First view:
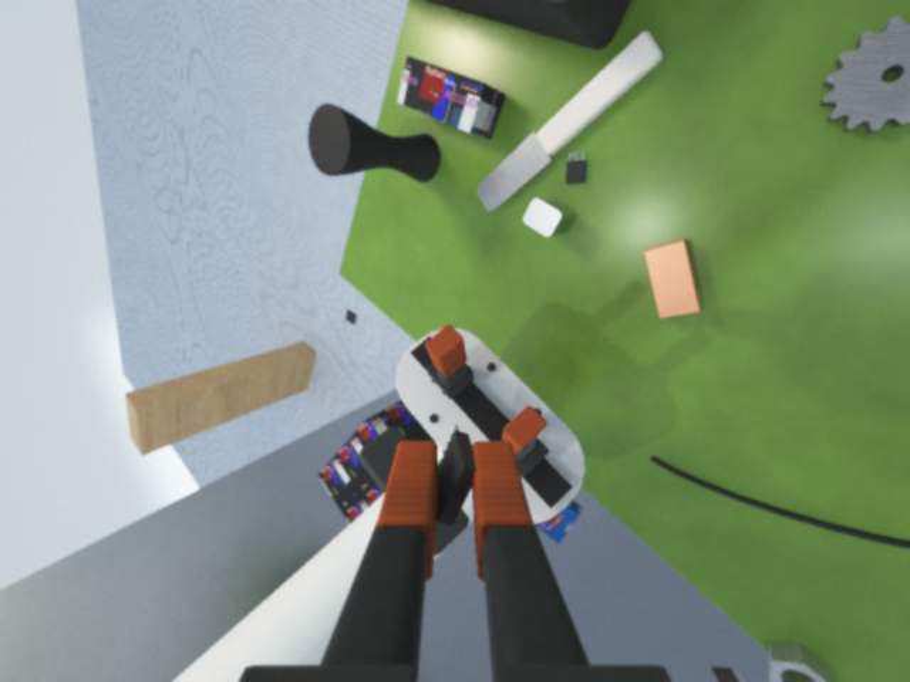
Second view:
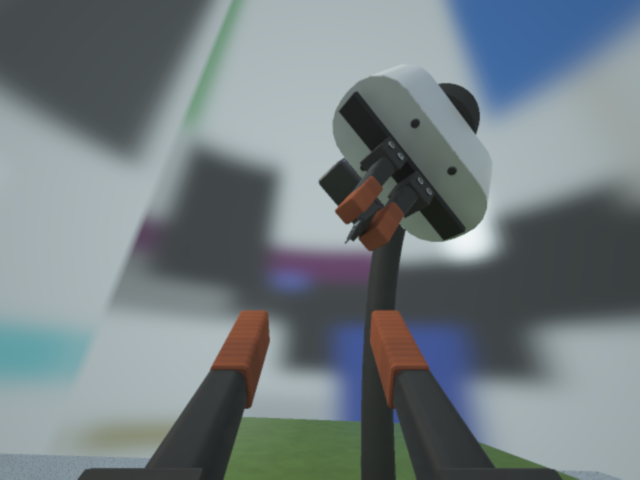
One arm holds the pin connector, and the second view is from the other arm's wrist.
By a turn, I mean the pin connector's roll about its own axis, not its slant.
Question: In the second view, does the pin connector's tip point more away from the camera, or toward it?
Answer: Toward
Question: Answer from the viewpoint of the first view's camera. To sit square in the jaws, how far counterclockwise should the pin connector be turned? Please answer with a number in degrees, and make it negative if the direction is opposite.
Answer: 23
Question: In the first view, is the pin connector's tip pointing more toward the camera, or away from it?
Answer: Away
